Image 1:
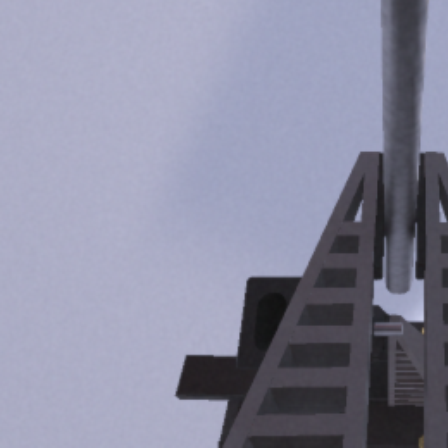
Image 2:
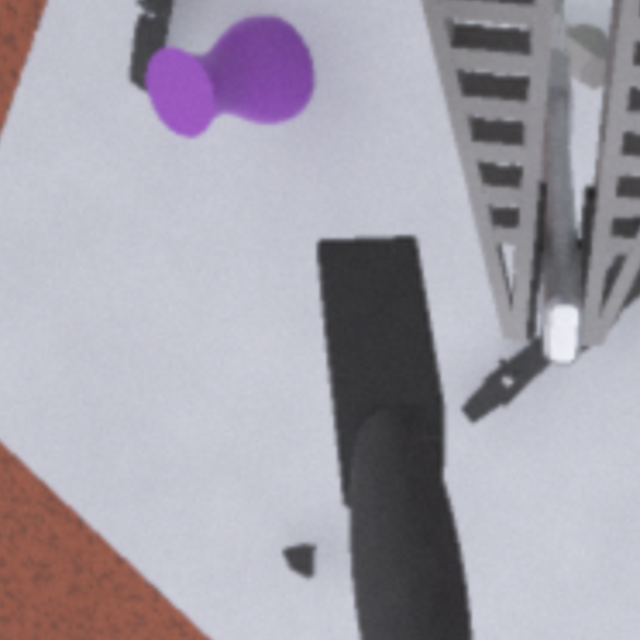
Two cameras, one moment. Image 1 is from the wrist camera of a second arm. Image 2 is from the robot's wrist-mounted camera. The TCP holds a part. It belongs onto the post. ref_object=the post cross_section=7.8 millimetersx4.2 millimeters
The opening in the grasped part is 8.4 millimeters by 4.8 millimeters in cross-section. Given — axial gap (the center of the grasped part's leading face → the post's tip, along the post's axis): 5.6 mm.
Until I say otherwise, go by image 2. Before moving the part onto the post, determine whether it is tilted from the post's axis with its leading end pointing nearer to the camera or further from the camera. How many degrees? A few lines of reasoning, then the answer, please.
Leading end at [369, 290]
30 mm back along its center line: [402, 532]
If it were straight, that would be at [338, 450]
The difference has a component of 89.0 px further from the camera
At about 10.06 px/mm, that's 89.0 / 10.06 = 8.8 mm
Its back end leans asin(8.8 / 30) = 17° that way, so its leading end points nearer to the camera
=> nearer, 17°

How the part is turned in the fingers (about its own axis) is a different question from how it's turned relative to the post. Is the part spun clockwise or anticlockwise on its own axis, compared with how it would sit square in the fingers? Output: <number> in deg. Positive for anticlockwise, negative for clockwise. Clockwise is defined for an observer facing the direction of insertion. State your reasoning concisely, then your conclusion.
Across its leading end, its midline runs from [320, 293] to [418, 288]
Square in the fingers, that would run from [320, 294] to [418, 287]
So it's rolled about 1° clockwise
=> -1

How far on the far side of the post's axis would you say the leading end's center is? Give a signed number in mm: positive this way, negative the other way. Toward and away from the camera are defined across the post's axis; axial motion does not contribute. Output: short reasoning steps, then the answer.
Image 2: leading end at [369, 290], post at [563, 334]
Image 1: leading end at [270, 321], post at [399, 271]
Let g be the gap along the axis, d the offset away from image 2's camera, and s the offset to the right in image 2
s ≈ -20.2 mm
In image 2 it looks -5.3 mm out along the axis: 0.44 g + 0.89 d + 0.15 s = -5.3
In image 1 it looks 7.3 mm out along the axis: 0.39 g - 0.92 d - 0.01 s = 7.3
Solving: g = 5.6 mm, d = -5.3 mm
=> -5.3
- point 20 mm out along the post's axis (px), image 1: [398, 317]
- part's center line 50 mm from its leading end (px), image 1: [348, 328]
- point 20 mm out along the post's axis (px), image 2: [569, 430]
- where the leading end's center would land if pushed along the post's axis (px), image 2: [374, 266]
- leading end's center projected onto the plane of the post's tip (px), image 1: [265, 308]
